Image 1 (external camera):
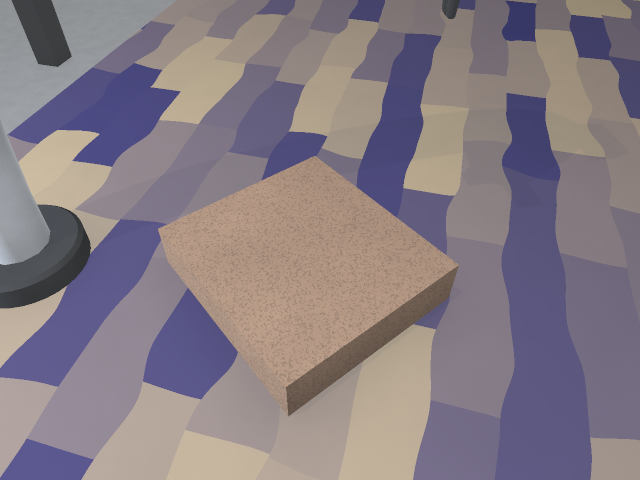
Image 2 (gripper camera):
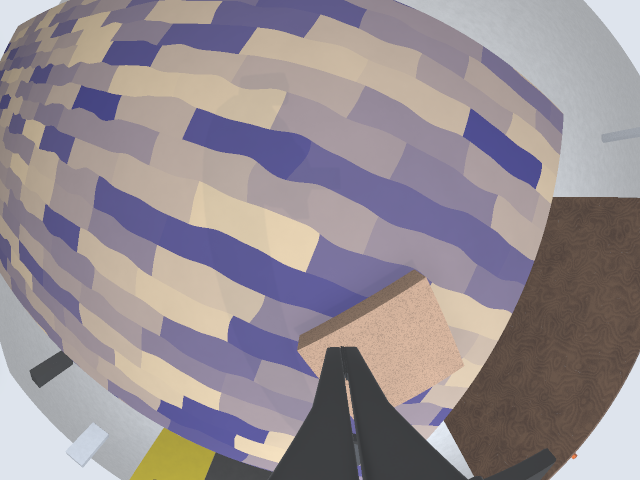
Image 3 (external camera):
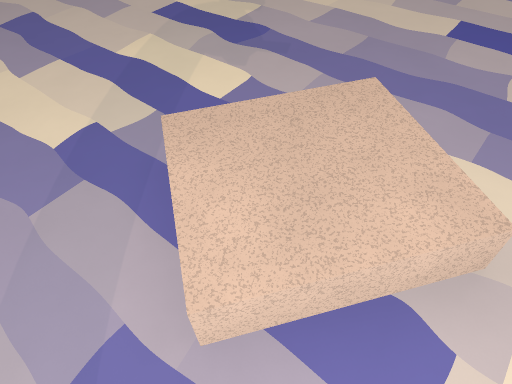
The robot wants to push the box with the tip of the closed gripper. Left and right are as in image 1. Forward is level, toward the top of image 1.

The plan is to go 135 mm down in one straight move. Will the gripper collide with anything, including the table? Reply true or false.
false
